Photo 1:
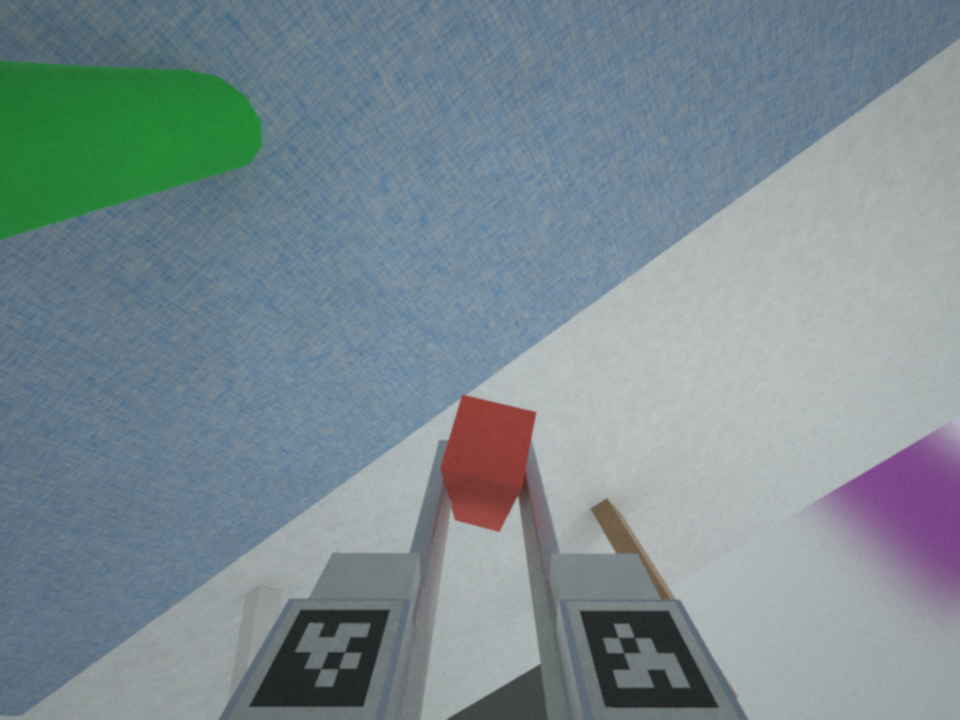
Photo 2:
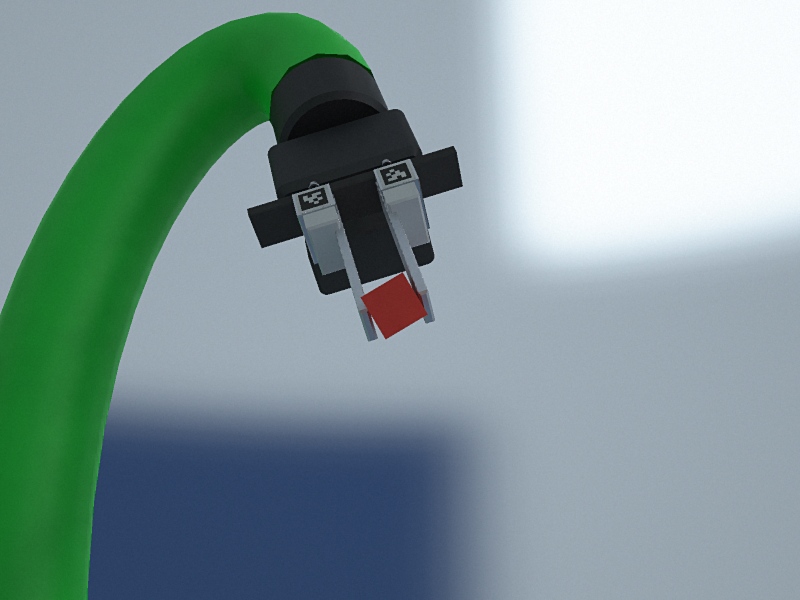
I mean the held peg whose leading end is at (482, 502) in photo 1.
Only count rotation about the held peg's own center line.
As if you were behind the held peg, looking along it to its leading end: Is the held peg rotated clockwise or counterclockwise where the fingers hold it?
Clockwise
